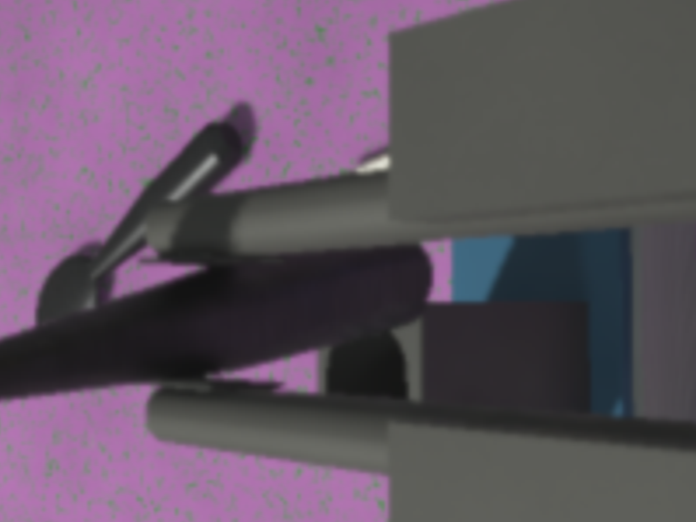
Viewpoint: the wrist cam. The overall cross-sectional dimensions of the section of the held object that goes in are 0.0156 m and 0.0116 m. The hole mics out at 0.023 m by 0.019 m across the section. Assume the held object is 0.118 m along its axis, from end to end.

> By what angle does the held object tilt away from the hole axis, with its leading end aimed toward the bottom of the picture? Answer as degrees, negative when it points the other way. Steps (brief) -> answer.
Leading end at (416, 273)
50 mm back along its center line: (163, 332)
If it were straight, that would be at (165, 266)
The difference has a component of 65.8 px toward the bottom of the picture
At about 7.55 px/mm, that's 65.8 / 7.55 = 8.7 mm
Its back end leans asin(8.7 / 50) = 10° that way, so its leading end points toward the top of the picture
Answer: -10

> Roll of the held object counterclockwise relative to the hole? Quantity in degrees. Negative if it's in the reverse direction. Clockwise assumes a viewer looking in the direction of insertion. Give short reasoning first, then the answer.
Across its leading end, its midline runs from (416, 244) to (416, 301)
Matched to the hole, that would run from (412, 244) to (420, 301)
So it's rolled about 10° clockwise
Answer: -10

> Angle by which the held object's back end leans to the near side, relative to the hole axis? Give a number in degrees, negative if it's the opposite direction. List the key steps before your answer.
If it were straight, the held object would be seen about 41° from end-on
It's seen about 43° from end-on
Its back end leans 43 - 41 = 2° to the far side, so its leading end points to the near side
Answer: -2

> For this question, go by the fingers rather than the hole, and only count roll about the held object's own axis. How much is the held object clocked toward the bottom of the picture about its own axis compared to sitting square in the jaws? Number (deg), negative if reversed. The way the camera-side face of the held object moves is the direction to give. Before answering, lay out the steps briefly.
Across its leading end, its midline runs from (416, 244) to (416, 301)
Square in the fingers, that would run from (412, 244) to (419, 301)
So it's rolled about 9° toward the bottom of the picture
Answer: +9

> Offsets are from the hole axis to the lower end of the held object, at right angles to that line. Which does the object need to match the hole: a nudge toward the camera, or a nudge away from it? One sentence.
It needs a nudge away from the camera.

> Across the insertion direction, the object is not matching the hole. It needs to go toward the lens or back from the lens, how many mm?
Back from the lens, 14.8 mm.

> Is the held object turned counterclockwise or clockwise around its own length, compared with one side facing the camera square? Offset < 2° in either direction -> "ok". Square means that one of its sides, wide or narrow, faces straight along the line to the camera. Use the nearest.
Clockwise

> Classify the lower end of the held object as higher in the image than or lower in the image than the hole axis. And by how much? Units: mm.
18.4 mm higher

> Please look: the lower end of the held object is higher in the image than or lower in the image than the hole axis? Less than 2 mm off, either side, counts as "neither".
Higher
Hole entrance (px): (365, 386)
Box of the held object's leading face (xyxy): [399, 244, 433, 301]
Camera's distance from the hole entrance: 20.3 cm
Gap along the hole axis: 3.6 mm
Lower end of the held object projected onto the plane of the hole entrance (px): (431, 273)
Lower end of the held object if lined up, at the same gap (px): (350, 387)
